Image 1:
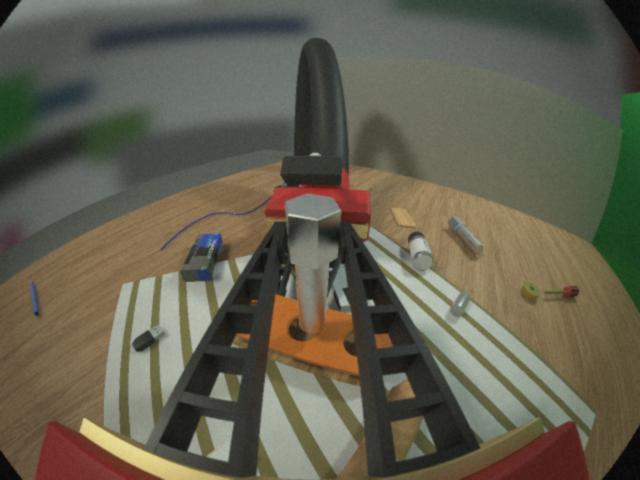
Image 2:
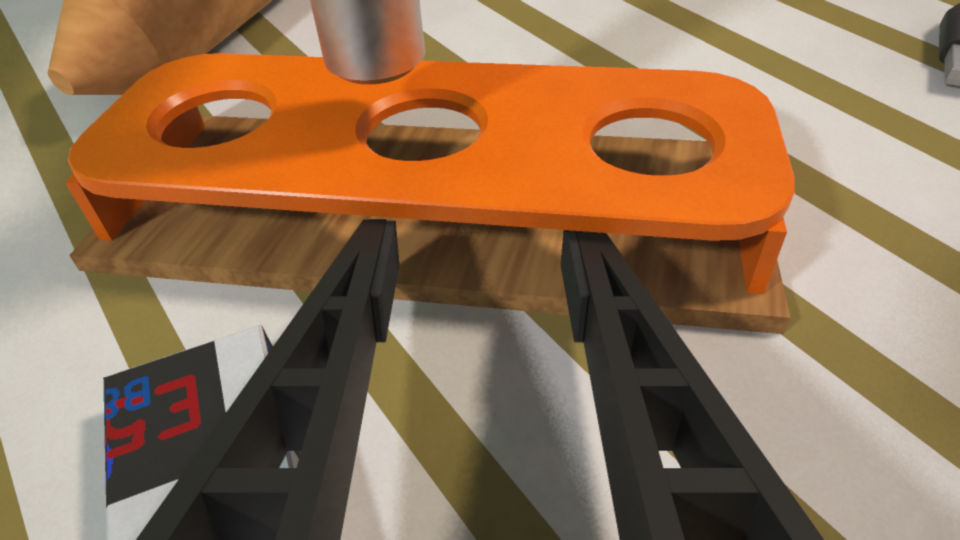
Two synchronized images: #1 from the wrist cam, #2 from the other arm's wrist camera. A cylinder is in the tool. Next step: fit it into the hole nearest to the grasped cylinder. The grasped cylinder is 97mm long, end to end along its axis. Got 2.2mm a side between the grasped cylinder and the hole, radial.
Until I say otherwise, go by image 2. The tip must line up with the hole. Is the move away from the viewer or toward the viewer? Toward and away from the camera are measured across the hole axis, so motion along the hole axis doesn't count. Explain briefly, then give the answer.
Image 2: tip at (376, 64), hole at (421, 122)
Image 1: tip at (312, 323), hole at (303, 327)
Let g be the gap along the axis, d the offset away from image 2's camera, and s the offset to the right in image 2
s ≈ -7.3 mm
In image 2 it looks 11.8 mm out along the axis: 0.85 g + 0.52 d + 0.02 s = 11.8
In image 1 it looks 2.6 mm out along the axis: 0.55 g - 0.83 d + 0.07 s = 2.6
Solving: g = 11.6 mm, d = 4.0 mm
Final answer: toward
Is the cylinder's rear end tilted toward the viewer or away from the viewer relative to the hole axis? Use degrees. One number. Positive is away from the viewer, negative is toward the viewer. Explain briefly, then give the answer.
Tip at (376, 64)
10 mm back along its center line: (367, 14)
If it were straight, that would be at (367, 14)
The difference has a component of 0.0 px away from the viewer
At about 2.27 px/mm, that's 0.0 / 2.27 = 0.0 mm
Its rear end leans asin(0.0 / 10) = 0° that way
Final answer: 0
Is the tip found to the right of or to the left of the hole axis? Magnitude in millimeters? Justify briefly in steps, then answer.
Tip at (376, 64), hole at (421, 122)
Gap along the axis ≈ 11.6 mm
Pushed straight in, it lands at (385, 116)
Its miss has a component of 35.5 px to the left
Scale that way ≈ 4.89 px/mm
Offset = 35.5 / 4.89 = 7.3 mm
Final answer: 7.3 mm left
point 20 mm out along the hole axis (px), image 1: (302, 312)
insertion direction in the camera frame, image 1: [0.00, 0.82, 0.57]
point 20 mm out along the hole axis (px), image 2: (410, 27)
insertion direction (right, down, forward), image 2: [0.04, 0.71, 0.70]
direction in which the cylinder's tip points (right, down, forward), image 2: [0.04, 0.71, 0.70]
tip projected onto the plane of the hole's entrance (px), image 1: (312, 332)
